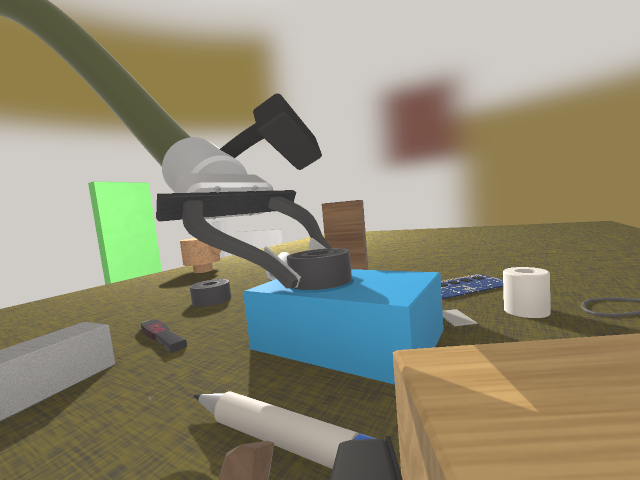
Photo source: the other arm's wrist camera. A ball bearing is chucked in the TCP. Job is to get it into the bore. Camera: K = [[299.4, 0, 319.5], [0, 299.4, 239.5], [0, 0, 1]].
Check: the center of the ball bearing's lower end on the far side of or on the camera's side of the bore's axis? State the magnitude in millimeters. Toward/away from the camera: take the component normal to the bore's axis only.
Hard to tell from this view: somewhere between 8.0 mm to the camera's side and 3.0 mm to the far side. A closer look or another angle would help.
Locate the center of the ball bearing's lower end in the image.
(320, 281)
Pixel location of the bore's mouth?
(321, 283)
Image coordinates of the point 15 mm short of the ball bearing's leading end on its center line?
(318, 257)
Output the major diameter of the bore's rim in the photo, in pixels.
64 px
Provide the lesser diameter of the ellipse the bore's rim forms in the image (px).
16 px
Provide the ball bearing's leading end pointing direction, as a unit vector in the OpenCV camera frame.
[0.10, 0.99, 0.10]
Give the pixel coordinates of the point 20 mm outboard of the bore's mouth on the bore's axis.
(318, 251)
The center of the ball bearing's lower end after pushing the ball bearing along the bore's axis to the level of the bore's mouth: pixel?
(321, 283)
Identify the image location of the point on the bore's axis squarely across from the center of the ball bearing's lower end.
(321, 281)
